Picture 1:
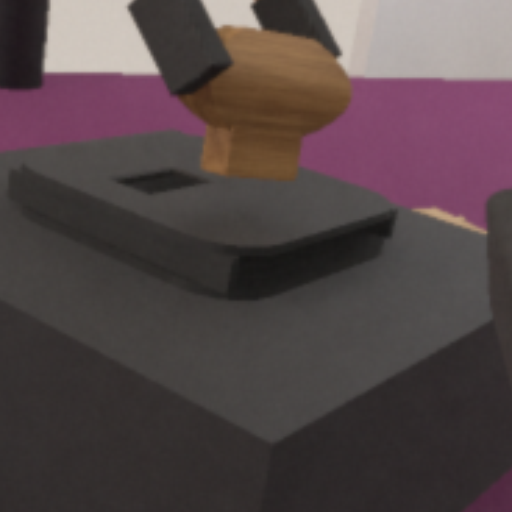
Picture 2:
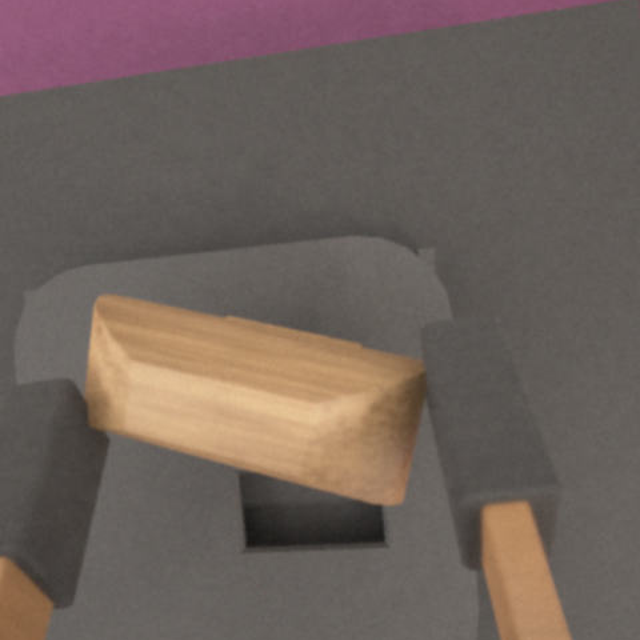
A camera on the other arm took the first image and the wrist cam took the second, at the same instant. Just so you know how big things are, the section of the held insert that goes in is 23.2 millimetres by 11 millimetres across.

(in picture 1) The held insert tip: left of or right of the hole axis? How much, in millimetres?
22.9 mm right
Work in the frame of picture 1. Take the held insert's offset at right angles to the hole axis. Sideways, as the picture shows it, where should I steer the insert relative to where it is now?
Further left
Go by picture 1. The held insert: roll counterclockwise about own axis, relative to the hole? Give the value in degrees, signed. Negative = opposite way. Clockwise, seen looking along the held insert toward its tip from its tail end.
-16
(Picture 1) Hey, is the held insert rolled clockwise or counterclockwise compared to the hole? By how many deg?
16° clockwise
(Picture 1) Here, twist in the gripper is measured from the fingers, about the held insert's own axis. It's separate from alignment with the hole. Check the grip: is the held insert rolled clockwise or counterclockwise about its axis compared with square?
Clockwise
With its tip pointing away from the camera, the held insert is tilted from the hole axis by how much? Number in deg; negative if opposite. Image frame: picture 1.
-10
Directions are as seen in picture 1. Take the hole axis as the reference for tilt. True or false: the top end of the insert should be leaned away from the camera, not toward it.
False
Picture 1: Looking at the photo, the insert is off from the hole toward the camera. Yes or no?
Yes
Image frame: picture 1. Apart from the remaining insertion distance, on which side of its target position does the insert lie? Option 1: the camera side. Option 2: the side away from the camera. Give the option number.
1
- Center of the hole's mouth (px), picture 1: [161, 179]
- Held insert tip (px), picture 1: [248, 175]
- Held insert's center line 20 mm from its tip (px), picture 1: [260, 99]
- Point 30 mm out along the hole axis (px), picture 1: [176, 73]
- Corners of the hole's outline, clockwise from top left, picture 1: [110, 178], [173, 167], [210, 181], [148, 193]
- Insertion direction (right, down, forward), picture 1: [-0.14, 0.94, 0.30]
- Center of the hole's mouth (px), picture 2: [310, 508]
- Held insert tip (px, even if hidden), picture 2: [290, 359]
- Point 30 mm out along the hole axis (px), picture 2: [291, 568]
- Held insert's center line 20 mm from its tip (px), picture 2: [255, 385]
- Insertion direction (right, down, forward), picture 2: [0.15, -0.02, 0.99]
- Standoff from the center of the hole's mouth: 9.5 mm
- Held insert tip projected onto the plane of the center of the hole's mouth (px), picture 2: [296, 356]
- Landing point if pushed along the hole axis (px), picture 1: [242, 210]
